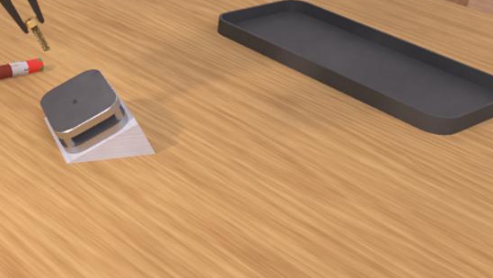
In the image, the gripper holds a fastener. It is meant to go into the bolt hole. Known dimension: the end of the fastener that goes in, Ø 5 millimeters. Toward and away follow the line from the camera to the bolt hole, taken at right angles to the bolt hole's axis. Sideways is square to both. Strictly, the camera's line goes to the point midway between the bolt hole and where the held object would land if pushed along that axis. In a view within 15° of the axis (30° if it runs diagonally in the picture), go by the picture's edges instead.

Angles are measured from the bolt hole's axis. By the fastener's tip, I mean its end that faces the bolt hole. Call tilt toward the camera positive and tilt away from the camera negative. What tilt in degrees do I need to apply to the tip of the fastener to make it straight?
-9.1°
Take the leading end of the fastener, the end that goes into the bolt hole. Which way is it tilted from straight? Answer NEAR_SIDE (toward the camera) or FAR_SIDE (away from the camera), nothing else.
NEAR_SIDE
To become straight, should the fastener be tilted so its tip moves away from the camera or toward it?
It should be tilted so its tip moves away from the camera.
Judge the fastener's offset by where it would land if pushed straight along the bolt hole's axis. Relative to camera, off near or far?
Far
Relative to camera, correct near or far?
Near
